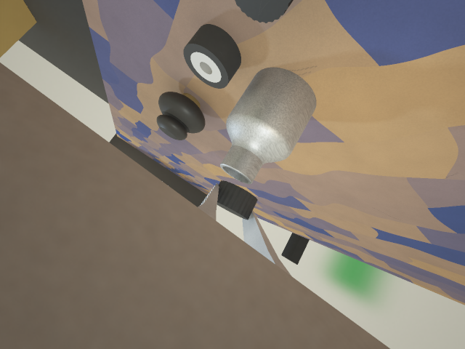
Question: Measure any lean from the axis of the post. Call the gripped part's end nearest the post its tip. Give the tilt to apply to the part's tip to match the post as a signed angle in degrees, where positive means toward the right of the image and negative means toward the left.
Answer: +3°
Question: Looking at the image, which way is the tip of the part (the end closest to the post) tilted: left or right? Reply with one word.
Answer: left
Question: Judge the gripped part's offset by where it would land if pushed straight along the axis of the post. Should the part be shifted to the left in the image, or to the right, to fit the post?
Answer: It should be shifted to the left.
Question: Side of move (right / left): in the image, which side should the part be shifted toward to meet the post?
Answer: Left
